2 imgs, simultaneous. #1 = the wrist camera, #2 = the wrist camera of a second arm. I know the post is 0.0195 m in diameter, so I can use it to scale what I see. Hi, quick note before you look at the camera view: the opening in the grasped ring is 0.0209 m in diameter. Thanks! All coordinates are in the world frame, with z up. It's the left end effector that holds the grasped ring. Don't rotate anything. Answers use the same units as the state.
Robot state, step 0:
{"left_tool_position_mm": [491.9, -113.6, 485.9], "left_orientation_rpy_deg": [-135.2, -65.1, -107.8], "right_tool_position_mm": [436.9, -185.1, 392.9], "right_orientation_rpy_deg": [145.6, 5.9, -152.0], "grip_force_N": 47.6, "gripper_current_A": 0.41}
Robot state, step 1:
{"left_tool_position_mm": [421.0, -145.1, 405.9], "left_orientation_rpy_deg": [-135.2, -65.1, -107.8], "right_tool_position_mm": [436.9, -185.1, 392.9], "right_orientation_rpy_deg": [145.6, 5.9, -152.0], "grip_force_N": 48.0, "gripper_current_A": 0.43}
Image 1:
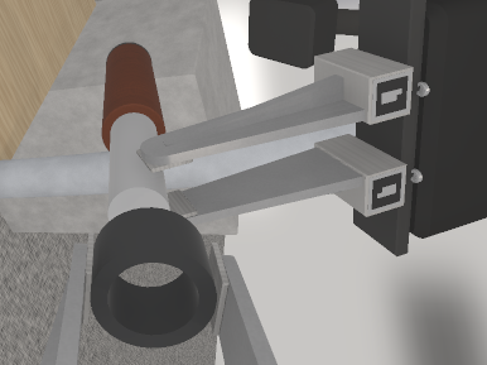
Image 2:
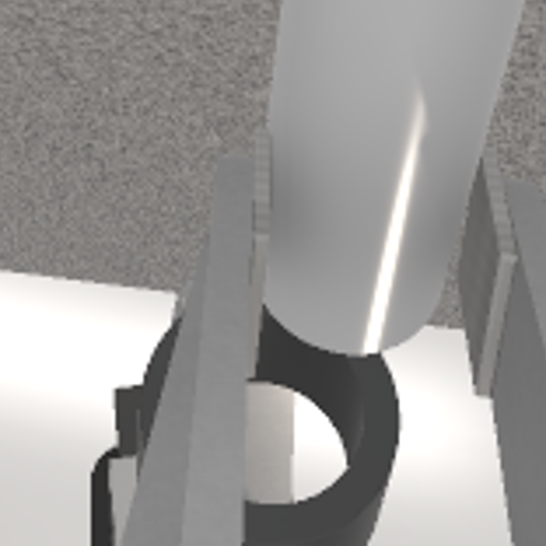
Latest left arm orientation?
[-135.2, -65.1, -107.8]
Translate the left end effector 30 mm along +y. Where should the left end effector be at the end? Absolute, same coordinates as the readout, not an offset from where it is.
[421.0, -115.1, 405.9]
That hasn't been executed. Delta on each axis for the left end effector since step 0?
[-70.9, -31.5, -80.0]
